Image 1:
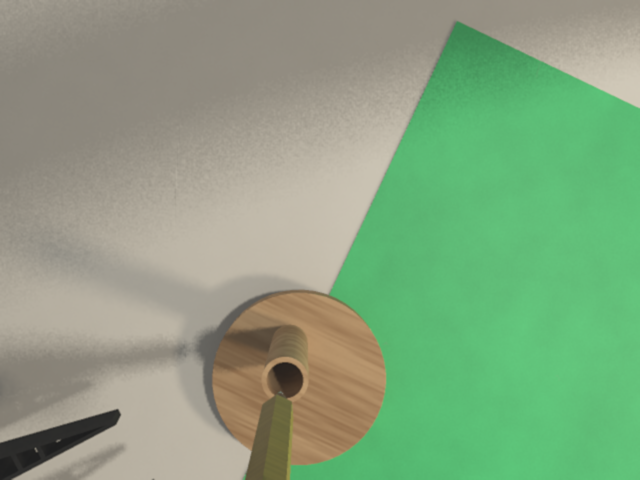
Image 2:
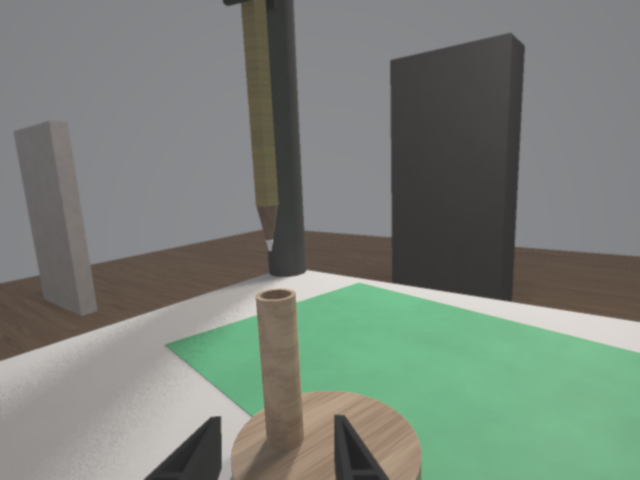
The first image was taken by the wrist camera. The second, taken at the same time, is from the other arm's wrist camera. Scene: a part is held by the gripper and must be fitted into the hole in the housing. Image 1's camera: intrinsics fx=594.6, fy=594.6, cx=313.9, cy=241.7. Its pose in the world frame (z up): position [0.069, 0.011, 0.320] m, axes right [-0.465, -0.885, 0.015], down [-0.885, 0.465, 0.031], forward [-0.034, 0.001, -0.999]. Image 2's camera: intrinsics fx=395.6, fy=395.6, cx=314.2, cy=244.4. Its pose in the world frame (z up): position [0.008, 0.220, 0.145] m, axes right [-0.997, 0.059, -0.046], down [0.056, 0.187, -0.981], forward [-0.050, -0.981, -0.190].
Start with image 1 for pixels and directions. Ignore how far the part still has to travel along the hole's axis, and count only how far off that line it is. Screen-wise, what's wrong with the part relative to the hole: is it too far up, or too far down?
It's too far up on the screen.
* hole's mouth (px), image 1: (285, 380)
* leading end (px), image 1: (280, 393)
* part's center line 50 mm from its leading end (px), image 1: (273, 445)
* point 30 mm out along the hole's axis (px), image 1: (282, 403)
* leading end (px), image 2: (270, 250)
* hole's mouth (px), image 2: (275, 294)
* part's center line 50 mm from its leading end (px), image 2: (262, 134)
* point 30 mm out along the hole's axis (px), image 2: (271, 229)
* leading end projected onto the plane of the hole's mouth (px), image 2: (273, 294)
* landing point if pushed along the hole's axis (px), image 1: (282, 378)
